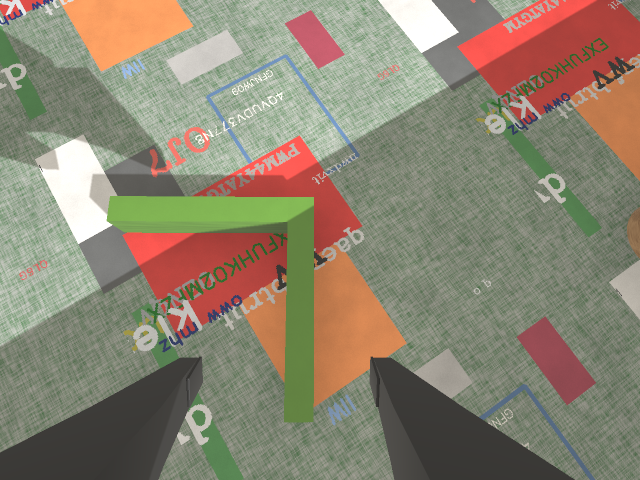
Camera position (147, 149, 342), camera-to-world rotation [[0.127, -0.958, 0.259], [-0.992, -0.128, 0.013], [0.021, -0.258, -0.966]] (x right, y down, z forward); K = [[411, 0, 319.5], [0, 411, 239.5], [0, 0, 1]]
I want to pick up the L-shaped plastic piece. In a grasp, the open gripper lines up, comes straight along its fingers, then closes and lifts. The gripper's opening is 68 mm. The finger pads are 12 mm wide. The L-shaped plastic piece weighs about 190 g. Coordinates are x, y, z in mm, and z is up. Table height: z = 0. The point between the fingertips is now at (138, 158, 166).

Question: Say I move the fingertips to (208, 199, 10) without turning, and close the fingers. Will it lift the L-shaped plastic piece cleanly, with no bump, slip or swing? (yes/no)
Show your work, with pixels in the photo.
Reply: Open fingertips: (219, 265) and (303, 265)
Their height above the table: 10 mm
Way in: a finger hits the L-shaped plastic piece at (302, 281).
Answer: no
